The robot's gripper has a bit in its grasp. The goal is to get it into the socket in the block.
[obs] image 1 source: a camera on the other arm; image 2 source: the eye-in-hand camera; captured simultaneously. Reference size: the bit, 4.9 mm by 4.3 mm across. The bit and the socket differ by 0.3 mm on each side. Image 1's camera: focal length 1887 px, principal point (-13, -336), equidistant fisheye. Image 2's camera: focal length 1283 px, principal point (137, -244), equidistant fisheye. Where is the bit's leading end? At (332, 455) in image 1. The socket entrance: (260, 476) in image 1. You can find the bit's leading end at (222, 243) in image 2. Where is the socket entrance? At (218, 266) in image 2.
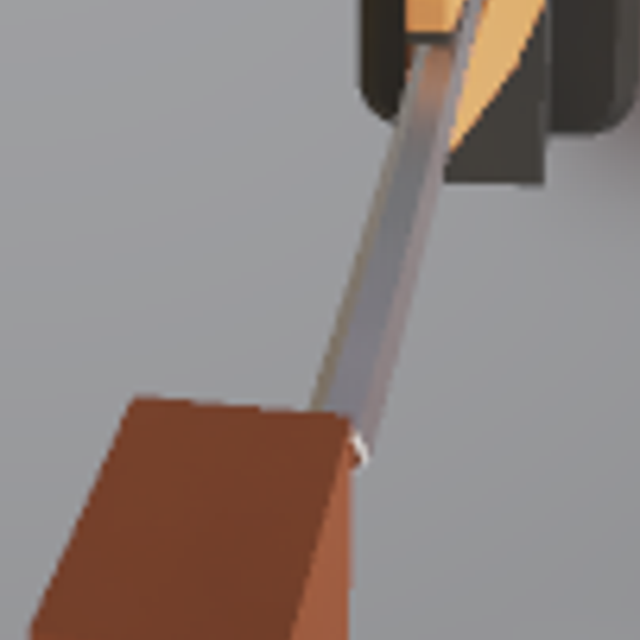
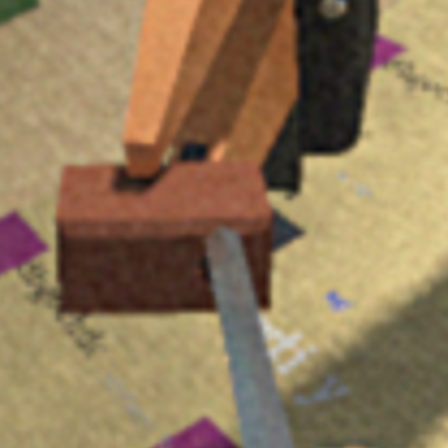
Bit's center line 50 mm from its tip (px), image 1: (434, 86)
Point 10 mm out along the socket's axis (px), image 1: (289, 384)
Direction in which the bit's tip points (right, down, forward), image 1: [-0.33, 0.28, -0.90]
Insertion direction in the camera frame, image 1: [-0.32, 0.27, -0.91]
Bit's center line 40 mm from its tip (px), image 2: (256, 394)
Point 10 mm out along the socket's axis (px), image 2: (224, 299)
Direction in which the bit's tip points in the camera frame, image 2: [-0.02, -0.01, 1.00]
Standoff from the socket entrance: 2.4 mm
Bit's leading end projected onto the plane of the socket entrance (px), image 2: (221, 236)
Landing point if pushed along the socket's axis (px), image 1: (325, 478)
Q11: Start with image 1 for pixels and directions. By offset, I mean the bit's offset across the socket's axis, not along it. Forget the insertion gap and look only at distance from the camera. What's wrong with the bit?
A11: Too close to the camera.
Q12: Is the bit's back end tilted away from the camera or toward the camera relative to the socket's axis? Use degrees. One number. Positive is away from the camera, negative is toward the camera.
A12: -1
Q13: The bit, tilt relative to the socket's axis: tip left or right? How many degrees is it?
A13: Left, 1°
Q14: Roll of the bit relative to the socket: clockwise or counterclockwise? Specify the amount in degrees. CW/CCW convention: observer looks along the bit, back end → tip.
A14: Clockwise, 21°
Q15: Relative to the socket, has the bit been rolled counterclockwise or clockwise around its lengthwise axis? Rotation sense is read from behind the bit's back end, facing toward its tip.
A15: Clockwise
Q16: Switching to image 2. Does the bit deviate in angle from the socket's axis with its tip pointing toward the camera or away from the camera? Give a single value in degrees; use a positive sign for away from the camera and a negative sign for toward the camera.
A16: 1
